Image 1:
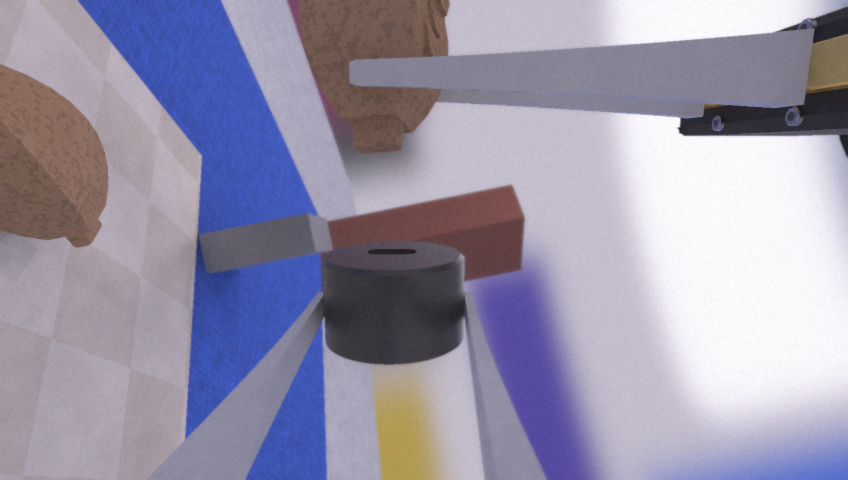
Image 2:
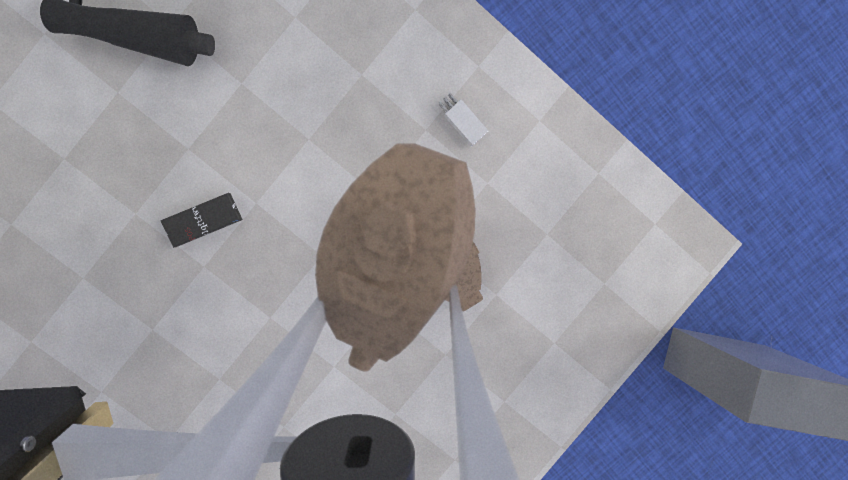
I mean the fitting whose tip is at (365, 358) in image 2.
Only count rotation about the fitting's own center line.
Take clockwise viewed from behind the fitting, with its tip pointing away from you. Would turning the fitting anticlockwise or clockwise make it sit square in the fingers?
anticlockwise
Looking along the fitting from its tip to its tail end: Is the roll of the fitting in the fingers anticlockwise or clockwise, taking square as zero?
anticlockwise
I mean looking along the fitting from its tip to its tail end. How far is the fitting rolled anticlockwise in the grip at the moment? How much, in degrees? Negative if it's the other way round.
+16
